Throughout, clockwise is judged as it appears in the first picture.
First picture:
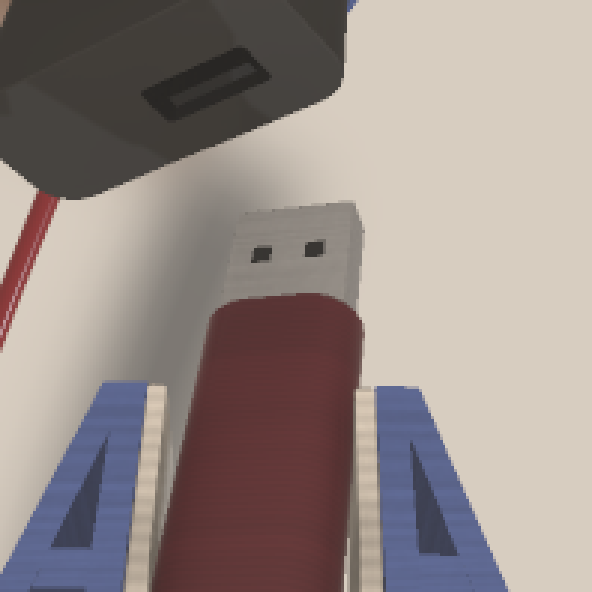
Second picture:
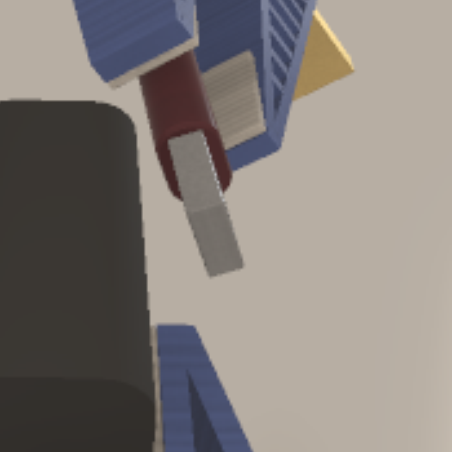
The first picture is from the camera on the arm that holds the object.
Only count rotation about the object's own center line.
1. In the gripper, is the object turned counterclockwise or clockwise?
Counterclockwise
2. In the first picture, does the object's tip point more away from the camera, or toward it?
Away
